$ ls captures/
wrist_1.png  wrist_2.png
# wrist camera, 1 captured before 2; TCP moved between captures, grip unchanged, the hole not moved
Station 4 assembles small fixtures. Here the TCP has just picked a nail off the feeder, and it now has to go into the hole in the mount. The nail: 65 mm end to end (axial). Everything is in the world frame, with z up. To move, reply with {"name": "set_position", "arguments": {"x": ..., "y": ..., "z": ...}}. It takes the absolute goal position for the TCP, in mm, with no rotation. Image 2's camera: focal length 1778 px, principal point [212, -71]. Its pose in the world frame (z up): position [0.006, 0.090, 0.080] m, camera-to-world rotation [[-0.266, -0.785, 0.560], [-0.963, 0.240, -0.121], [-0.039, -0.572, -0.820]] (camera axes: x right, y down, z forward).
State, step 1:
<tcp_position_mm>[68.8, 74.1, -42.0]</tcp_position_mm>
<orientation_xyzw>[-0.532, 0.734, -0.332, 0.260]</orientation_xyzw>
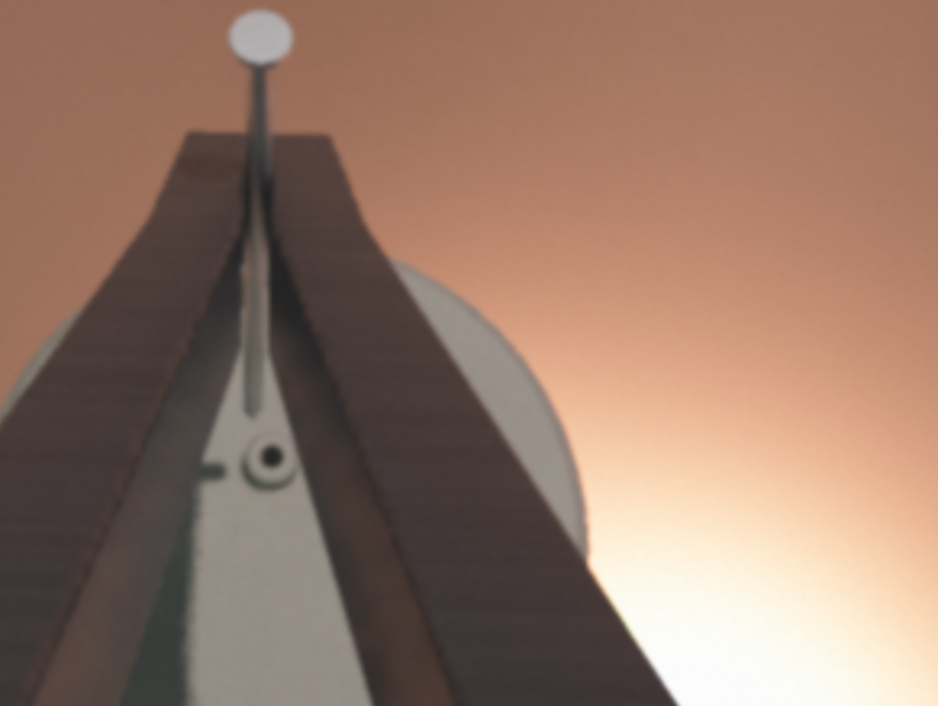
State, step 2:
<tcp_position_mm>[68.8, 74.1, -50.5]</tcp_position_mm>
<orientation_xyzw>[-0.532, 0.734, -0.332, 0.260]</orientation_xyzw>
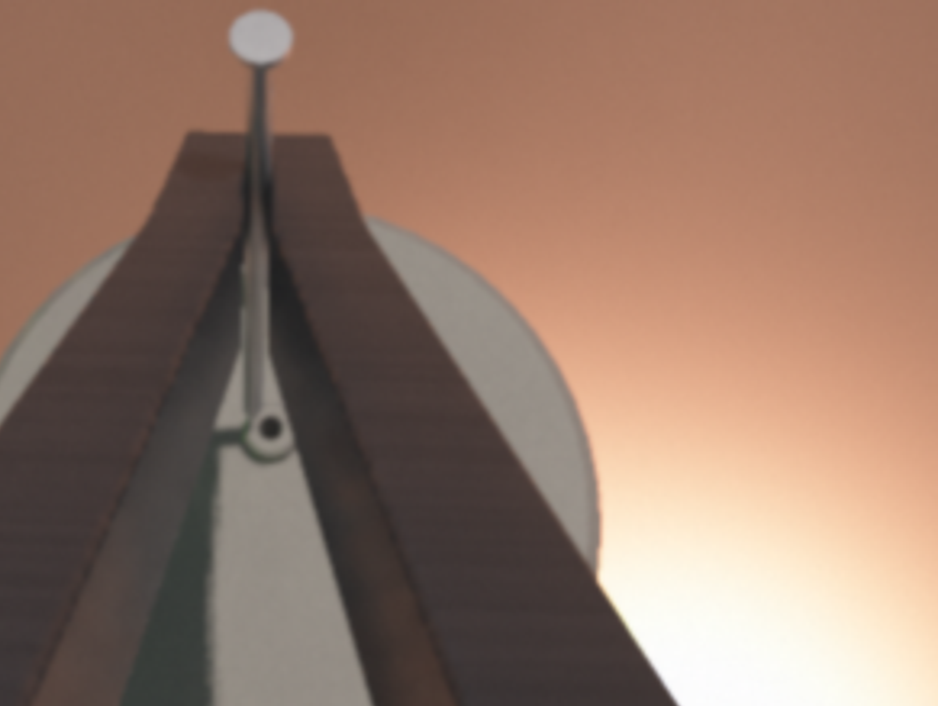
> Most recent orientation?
[-0.532, 0.734, -0.332, 0.260]
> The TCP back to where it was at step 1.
{"name": "set_position", "arguments": {"x": 68.8, "y": 74.1, "z": -42.0}}
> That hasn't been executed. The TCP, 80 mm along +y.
{"name": "set_position", "arguments": {"x": 68.8, "y": 154.1, "z": -50.5}}
